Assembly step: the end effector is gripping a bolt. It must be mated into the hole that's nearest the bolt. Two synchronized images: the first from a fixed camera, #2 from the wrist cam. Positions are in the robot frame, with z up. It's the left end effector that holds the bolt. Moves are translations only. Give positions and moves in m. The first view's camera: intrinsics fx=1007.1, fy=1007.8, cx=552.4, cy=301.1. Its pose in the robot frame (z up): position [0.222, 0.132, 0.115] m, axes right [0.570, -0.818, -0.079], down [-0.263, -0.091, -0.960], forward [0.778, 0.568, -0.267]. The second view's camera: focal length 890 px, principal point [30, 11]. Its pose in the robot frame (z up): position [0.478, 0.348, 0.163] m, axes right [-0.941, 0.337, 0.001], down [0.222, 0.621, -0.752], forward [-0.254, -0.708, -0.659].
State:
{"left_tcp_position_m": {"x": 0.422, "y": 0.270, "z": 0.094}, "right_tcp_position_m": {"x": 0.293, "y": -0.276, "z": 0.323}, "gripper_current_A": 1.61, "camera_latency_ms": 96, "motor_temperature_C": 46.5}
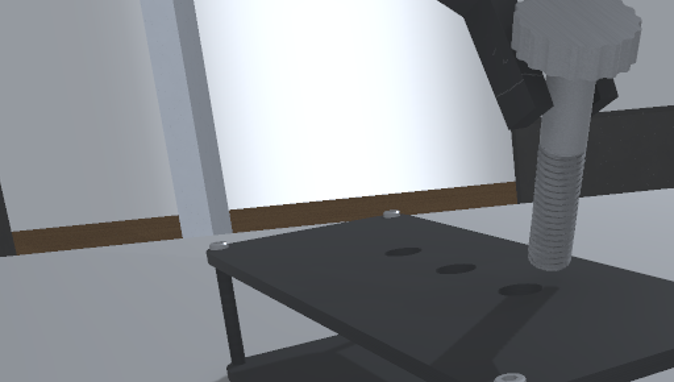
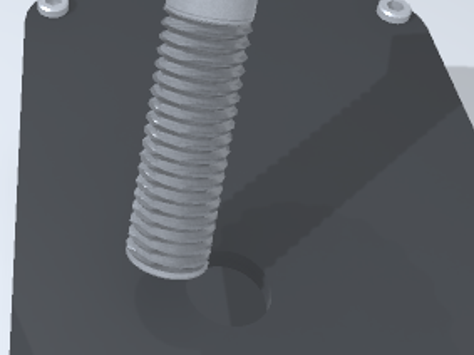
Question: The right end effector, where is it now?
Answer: {"x": 0.293, "y": -0.276, "z": 0.323}
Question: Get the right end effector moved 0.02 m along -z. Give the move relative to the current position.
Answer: {"x": 0.000, "y": 0.000, "z": -0.020}
